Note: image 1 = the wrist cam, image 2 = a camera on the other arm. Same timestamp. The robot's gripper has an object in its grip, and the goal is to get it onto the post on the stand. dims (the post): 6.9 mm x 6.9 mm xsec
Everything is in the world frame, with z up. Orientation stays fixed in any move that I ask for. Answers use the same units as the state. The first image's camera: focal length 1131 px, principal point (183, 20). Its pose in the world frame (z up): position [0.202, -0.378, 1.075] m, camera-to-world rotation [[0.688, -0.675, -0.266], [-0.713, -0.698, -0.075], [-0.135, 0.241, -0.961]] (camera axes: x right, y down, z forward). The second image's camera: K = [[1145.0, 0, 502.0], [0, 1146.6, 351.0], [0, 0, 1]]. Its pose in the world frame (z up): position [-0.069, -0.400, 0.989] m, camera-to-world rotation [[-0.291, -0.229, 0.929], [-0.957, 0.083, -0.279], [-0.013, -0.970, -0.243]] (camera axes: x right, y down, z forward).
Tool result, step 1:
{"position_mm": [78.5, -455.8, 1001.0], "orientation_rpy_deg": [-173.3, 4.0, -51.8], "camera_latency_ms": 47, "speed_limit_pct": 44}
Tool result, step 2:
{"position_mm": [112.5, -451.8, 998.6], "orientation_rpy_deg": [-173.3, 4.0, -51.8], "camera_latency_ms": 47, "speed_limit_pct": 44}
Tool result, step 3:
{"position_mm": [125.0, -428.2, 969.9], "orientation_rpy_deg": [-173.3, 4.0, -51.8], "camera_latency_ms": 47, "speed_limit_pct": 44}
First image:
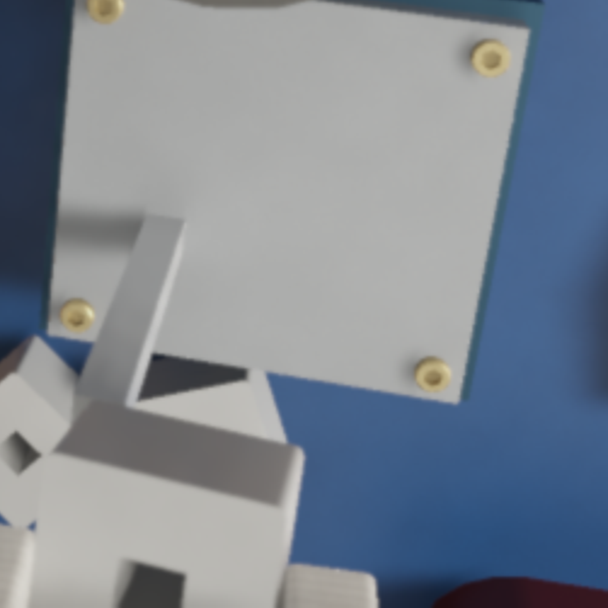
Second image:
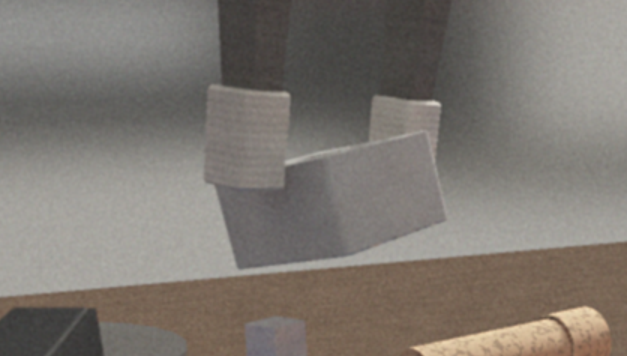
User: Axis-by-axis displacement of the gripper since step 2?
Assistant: [12.5, 23.6, -28.7]

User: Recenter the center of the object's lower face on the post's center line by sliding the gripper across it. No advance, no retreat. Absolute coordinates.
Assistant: [120.3, -415.4, 969.9]

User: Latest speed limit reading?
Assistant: 44%
